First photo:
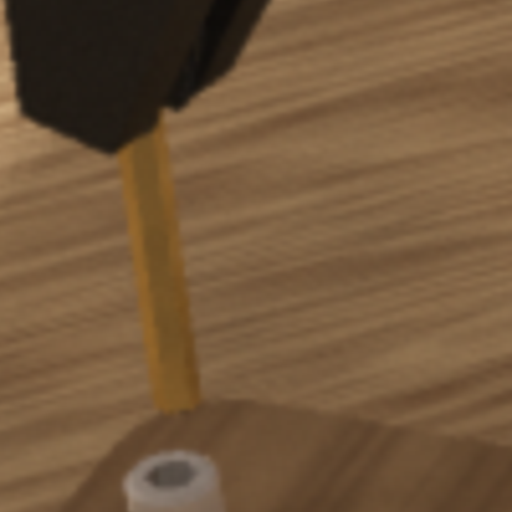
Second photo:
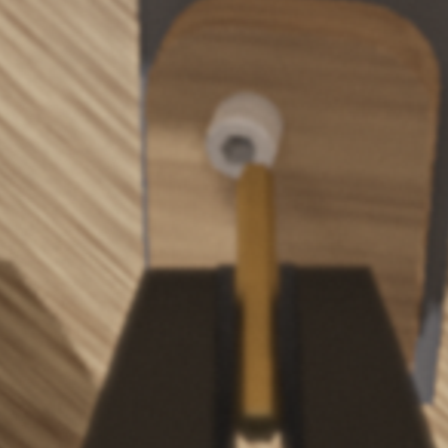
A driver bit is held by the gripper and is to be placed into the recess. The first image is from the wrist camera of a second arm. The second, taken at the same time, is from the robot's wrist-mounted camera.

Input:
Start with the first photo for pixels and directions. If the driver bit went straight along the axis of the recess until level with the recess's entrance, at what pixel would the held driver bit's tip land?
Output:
(185, 457)
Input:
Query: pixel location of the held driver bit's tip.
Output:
(178, 406)
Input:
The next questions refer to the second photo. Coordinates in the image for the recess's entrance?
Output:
(239, 150)
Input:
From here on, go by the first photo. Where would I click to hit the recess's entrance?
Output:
(171, 474)
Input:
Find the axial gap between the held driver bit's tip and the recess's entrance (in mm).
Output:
4.0 mm
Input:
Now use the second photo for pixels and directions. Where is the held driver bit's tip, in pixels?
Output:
(255, 176)
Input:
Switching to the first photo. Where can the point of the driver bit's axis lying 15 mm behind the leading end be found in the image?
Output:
(147, 184)
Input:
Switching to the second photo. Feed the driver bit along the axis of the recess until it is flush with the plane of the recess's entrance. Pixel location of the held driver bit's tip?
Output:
(263, 153)
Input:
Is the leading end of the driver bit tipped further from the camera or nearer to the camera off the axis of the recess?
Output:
further
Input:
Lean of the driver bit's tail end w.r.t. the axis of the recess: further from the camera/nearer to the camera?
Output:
nearer
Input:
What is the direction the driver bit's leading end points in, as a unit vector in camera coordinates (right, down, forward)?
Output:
[-0.01, -0.46, 0.89]
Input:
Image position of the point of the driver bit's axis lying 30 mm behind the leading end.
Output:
(257, 367)
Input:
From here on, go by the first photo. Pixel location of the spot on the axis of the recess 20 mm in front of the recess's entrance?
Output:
(129, 206)
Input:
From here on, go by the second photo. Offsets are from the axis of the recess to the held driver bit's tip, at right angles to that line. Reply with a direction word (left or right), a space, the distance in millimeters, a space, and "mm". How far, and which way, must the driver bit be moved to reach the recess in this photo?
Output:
left 2.1 mm
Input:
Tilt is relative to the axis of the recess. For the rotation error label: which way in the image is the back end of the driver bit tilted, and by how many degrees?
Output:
Right, 8°
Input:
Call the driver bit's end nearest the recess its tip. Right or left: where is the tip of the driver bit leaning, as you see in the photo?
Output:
left
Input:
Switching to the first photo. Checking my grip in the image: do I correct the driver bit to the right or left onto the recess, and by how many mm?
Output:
Left, 1.2 mm
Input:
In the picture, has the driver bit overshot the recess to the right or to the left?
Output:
It has overshot to the right.
